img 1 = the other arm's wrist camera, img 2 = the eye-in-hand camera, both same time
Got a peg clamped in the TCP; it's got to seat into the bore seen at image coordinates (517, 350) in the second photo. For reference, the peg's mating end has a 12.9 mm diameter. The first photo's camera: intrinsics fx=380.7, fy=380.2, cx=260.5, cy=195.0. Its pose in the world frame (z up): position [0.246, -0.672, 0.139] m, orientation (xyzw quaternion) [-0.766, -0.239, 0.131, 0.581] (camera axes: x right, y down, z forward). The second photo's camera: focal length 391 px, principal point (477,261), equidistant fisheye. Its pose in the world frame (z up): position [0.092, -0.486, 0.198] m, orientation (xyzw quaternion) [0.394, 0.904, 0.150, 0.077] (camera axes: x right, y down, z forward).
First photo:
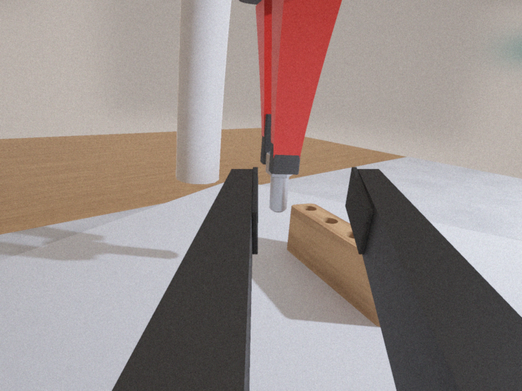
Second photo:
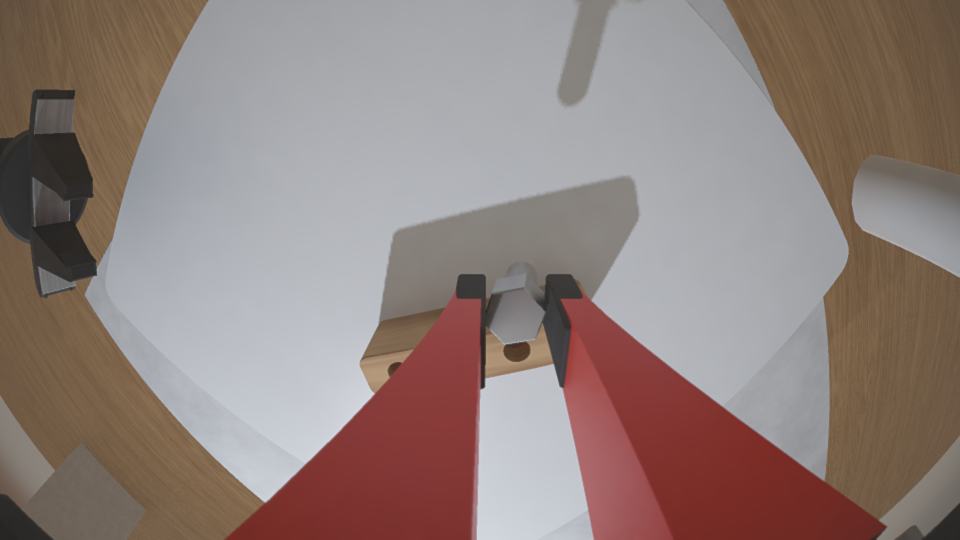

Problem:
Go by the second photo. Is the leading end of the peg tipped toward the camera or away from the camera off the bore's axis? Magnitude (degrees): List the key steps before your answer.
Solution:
Leading end at (521,275)
30 mm back along its center line: (517,301)
If it were straight, that would be at (528,307)
The difference has a component of 7.7 px toward the camera
At about 2.65 px/mm, that's 7.7 / 2.65 = 2.9 mm
Its back end leans asin(2.9 / 30) = 6° that way, so its leading end points away from the camera
Answer: 6° away
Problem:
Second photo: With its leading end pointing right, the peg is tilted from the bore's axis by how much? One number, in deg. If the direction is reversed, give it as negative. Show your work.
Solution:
Leading end at (521,275)
30 mm back along its center line: (517,301)
If it were straight, that would be at (528,307)
The difference has a component of 10.8 px left
At about 2.95 px/mm, that's 10.8 / 2.95 = 3.7 mm
Its back end leans asin(3.7 / 30) = 7° that way, so its leading end points right
Answer: +7
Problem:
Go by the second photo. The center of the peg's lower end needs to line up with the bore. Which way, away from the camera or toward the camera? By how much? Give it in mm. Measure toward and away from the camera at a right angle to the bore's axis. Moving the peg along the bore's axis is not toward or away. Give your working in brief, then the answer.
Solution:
The second photo: leading end at (521,275), bore at (517,350)
The first photo: leading end at (277,209), bore at (329,220)
Let g be the gap along the axis, d the offset away from the second photo's camera, and s the offset to the right in the second photo
s ≈ 7.4 mm
In the second photo it looks -30.2 mm out along the axis: 0.54 g + 0.84 d - 0.03 s = -30.2
In the first photo it looks 2.4 mm out along the axis: 0.94 g + 0.19 d + 0.27 s = 2.4
Solving: g = 8.8 mm, d = -41.3 mm
Answer: 41.3 mm away
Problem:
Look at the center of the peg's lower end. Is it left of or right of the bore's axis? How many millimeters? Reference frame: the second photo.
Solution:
7.4 mm right
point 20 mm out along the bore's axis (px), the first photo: (332,195)
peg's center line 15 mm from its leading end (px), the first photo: (278,191)
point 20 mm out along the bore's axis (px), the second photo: (520,375)
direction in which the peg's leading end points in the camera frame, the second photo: [0.16, -0.26, 0.95]
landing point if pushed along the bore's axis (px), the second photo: (519,268)
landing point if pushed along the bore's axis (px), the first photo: (276,220)
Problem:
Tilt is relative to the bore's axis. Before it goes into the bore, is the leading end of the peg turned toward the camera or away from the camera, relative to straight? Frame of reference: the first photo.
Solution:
away
